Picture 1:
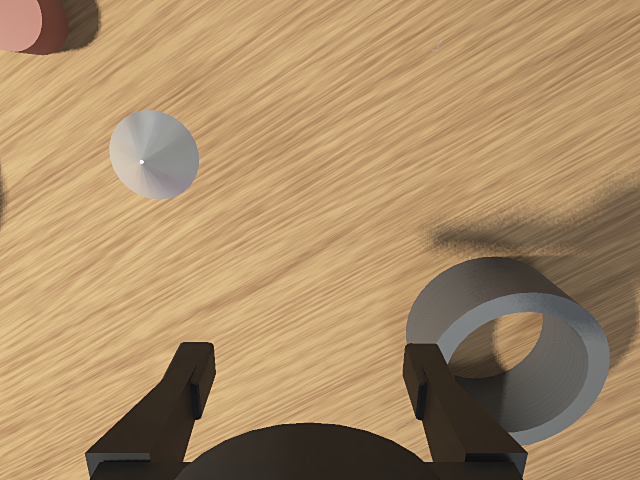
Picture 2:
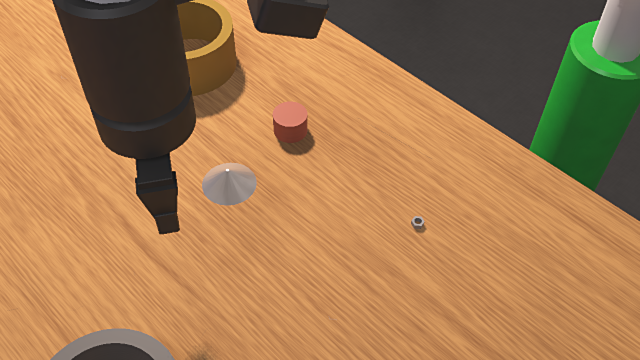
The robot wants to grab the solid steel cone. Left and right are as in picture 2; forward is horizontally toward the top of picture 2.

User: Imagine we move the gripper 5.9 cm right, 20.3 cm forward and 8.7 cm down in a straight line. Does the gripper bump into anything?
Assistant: No.
